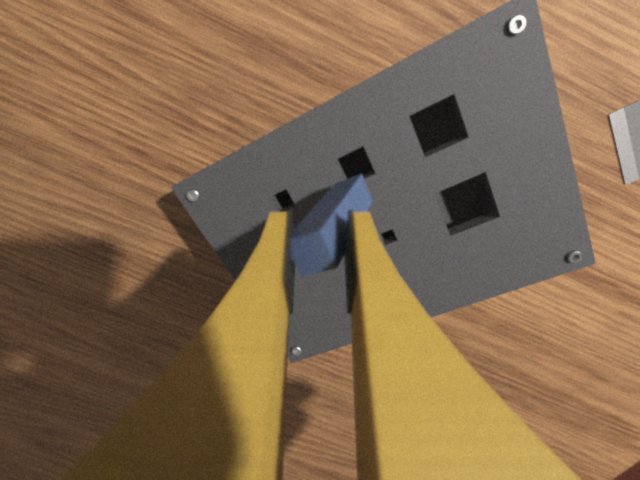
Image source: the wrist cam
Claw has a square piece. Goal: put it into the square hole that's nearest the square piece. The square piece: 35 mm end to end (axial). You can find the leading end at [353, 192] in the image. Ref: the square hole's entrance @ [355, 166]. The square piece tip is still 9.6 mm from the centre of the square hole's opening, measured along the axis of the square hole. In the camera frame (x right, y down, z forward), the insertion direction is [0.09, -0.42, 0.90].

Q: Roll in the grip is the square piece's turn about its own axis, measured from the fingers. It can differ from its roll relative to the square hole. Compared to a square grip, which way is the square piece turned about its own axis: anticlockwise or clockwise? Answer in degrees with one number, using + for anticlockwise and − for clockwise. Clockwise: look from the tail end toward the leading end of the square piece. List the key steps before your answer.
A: Across its leading end, its midline runs from [348, 178] to [359, 205]
Square in the fingers, that would run from [354, 177] to [353, 205]
So it's rolled about 25° anticlockwise
=> +25
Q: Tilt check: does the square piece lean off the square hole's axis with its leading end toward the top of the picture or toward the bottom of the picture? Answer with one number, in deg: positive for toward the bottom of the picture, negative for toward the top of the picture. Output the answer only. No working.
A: -4
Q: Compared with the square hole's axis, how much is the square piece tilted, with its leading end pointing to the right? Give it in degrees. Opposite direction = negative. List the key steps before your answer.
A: Leading end at [353, 192]
30 mm back along its center line: [319, 241]
If it were straight, that would be at [353, 235]
The difference has a component of 34.4 px to the left
At about 4.97 px/mm, that's 34.4 / 4.97 = 6.9 mm
Its tail end leans asin(6.9 / 30) = 13° that way, so its leading end points to the right
=> +13
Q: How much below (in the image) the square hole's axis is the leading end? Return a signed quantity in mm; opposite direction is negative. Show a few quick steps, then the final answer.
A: Leading end at [353, 192], square hole at [355, 166]
Gap along the axis ≈ 9.6 mm
Pushed straight in, it lands at [353, 183]
Its miss has a component of 16.3 px toward the bottom of the picture
Scale that way ≈ 3.29 px/mm
Offset = 16.3 / 3.29 = 5.0 mm
=> +5.0
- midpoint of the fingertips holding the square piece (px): [319, 231]
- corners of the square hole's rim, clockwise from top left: [335, 159], [363, 145], [375, 173], [348, 186]
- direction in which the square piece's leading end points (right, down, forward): [0.32, -0.46, 0.83]
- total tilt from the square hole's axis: 14°
